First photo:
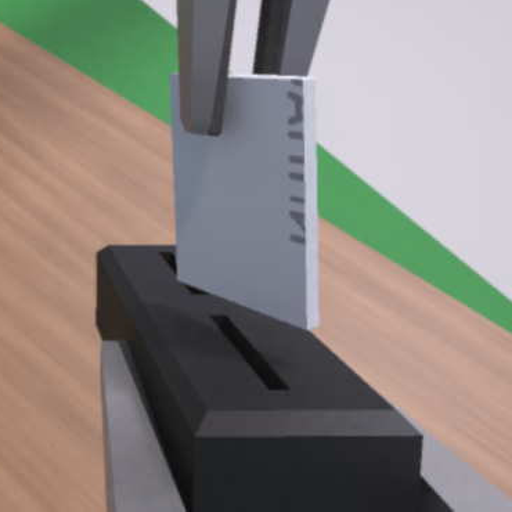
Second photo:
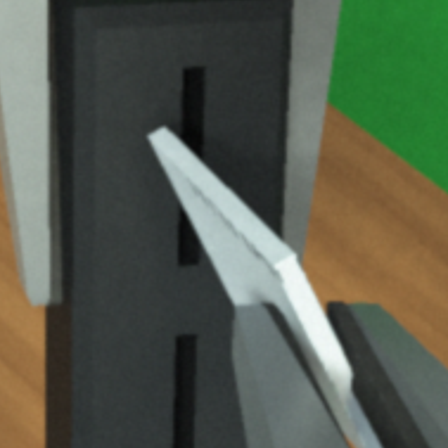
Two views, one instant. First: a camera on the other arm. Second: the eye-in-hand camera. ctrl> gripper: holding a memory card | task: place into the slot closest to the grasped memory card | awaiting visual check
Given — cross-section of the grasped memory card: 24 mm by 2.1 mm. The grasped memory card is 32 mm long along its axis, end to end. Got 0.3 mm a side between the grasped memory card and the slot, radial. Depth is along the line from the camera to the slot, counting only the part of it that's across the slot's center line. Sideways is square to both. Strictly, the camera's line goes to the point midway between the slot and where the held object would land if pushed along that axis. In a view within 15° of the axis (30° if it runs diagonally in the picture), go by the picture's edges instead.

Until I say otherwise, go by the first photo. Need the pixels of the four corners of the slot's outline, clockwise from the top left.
[208, 314], [226, 314], [291, 389], [268, 390]
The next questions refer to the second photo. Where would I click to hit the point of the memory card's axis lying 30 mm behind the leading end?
[326, 354]
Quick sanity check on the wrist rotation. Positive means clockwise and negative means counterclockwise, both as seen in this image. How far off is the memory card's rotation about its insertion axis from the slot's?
-27°
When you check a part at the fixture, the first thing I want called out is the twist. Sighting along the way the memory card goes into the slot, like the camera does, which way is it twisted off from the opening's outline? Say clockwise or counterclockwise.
counterclockwise
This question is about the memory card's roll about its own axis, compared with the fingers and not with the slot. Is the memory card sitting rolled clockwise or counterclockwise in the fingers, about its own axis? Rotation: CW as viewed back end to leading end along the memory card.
Counterclockwise
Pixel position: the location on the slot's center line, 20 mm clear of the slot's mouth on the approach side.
[254, 245]
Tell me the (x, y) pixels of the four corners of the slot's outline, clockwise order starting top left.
[182, 67], [205, 66], [199, 265], [177, 266]
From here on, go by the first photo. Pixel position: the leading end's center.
[241, 302]
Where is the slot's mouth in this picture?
[244, 348]
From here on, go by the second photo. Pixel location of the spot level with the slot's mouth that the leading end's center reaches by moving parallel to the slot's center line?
[185, 198]
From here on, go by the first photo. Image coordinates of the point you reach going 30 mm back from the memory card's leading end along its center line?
[235, 89]
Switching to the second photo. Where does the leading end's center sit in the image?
[199, 216]
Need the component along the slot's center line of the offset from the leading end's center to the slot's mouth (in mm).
5.1 mm
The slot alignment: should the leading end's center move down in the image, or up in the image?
Up
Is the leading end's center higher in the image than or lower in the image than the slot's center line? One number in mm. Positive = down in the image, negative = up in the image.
3.7
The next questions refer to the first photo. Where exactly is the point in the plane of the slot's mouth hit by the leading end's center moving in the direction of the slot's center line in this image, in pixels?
[240, 337]
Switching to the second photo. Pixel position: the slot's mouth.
[191, 168]
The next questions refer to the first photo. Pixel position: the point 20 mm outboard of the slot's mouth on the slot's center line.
[250, 204]
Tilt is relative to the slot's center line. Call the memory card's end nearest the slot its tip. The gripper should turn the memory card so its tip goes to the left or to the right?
So the tip goes to the left.
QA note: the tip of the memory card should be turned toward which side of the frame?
Left
